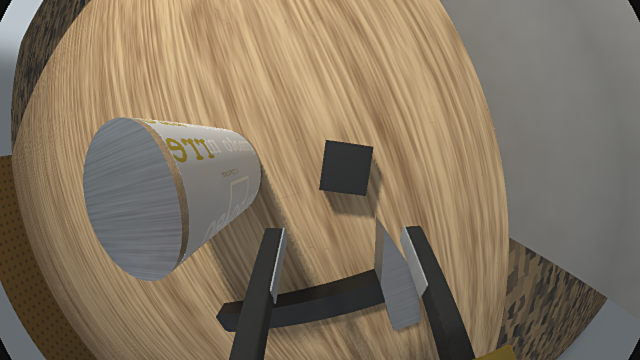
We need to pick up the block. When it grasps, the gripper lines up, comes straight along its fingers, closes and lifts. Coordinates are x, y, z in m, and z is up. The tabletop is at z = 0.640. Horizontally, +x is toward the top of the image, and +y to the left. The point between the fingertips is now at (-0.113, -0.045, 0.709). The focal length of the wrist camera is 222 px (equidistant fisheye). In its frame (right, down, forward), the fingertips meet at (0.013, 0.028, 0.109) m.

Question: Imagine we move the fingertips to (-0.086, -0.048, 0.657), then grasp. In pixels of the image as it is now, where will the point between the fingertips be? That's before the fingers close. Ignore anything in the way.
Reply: (344, 170)

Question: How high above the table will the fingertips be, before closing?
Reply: 0.017 m

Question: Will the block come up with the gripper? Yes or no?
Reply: Yes

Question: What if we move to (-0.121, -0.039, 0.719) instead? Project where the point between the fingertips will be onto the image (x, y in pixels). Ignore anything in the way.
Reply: (333, 258)

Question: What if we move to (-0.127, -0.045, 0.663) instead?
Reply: (338, 228)

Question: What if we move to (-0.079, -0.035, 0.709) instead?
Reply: (324, 167)
